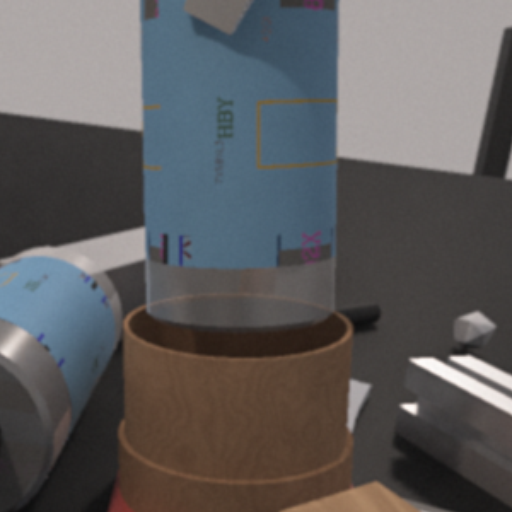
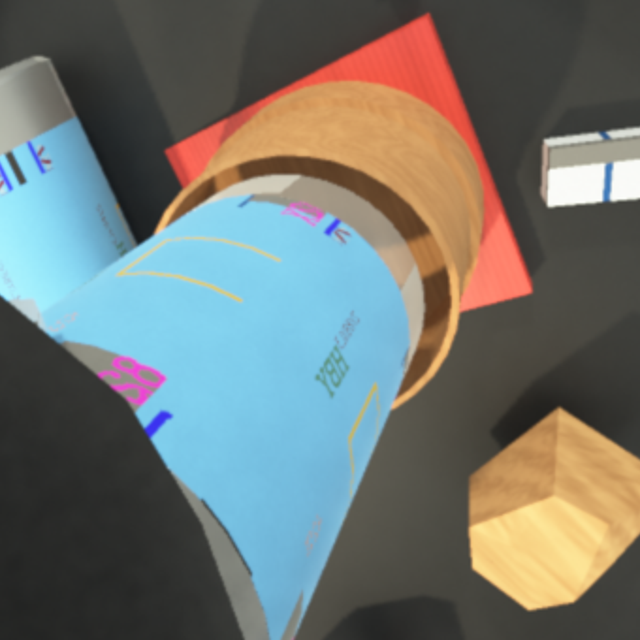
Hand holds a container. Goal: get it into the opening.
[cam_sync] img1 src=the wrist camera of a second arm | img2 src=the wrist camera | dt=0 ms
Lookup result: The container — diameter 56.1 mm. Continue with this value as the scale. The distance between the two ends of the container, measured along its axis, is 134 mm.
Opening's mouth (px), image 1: (236, 323)
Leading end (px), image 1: (239, 314)
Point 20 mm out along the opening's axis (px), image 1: (237, 258)
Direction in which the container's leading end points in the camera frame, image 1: [0.03, 0.98, 0.19]
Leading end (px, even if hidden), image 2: (287, 299)
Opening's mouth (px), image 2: (288, 300)
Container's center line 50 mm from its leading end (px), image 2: (198, 405)
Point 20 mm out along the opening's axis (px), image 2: (264, 342)
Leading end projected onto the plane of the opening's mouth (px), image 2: (290, 294)
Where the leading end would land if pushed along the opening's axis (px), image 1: (238, 321)
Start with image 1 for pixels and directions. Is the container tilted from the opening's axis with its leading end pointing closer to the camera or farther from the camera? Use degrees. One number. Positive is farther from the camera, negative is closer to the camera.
-5
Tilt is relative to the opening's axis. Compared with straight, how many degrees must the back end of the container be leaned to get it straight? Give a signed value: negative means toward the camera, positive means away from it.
-5°
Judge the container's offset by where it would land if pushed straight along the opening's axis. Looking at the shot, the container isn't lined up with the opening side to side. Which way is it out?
Right
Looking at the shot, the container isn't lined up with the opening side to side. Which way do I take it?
Left
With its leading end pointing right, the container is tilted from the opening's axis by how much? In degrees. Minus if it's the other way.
1
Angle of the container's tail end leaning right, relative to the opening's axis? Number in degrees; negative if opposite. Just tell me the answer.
-1
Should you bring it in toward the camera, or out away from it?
In toward the camera
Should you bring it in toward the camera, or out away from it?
In toward the camera
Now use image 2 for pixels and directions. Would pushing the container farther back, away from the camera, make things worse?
No
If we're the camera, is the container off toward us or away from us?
toward us
